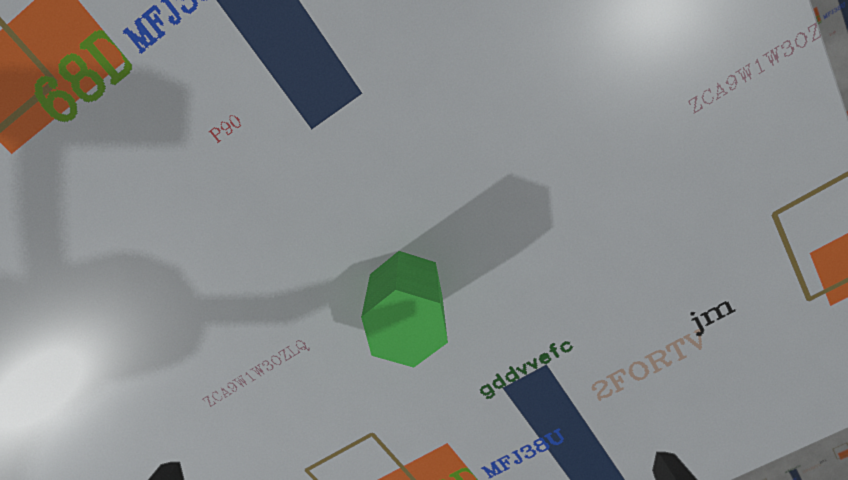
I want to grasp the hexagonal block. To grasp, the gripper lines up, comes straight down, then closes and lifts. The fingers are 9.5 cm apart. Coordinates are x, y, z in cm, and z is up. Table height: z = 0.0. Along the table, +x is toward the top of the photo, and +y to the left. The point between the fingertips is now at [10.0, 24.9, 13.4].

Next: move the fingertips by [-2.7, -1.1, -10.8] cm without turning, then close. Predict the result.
It's held firmly, and lifts cleanly.

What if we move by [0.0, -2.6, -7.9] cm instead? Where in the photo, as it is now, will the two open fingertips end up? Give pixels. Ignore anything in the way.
[356, 289] and [621, 285]
